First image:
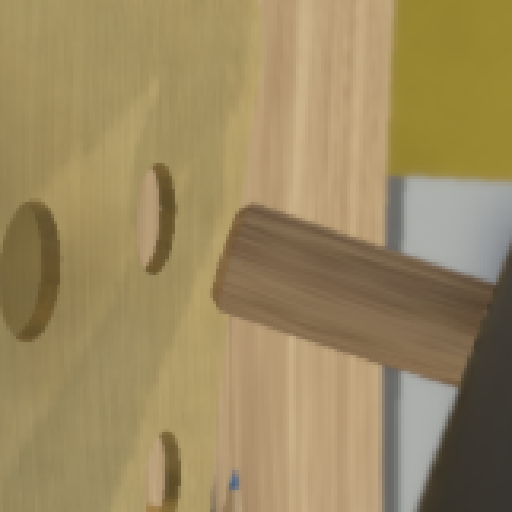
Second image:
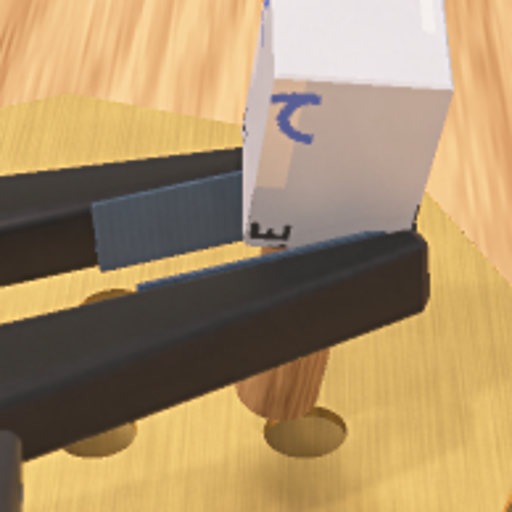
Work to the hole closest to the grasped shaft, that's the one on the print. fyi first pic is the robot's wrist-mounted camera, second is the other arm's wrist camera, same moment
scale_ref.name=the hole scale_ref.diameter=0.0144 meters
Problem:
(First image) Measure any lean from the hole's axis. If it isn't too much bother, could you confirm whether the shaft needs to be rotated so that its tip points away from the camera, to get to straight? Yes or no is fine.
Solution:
Yes
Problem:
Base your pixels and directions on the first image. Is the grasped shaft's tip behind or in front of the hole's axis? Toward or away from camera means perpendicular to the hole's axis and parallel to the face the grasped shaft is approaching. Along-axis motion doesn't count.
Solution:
in front
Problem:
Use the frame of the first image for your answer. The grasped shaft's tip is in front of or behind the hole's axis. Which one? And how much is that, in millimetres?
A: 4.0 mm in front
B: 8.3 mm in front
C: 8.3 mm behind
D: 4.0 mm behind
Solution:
A
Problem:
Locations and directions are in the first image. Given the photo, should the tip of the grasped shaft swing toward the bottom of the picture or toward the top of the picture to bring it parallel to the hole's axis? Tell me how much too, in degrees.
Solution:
down, 14°
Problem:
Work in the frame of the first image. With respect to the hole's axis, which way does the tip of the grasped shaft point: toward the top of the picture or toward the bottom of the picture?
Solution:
up
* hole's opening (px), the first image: (156, 218)
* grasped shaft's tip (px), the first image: (225, 252)
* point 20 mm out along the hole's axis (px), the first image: (303, 230)
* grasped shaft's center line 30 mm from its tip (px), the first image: (452, 328)
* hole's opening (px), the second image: (305, 431)
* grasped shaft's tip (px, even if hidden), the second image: (276, 390)
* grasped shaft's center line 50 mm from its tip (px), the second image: (319, 198)
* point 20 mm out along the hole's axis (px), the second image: (302, 338)
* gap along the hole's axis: 11.1 mm
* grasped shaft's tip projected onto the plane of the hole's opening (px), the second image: (277, 441)
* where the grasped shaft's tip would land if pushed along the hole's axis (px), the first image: (143, 245)
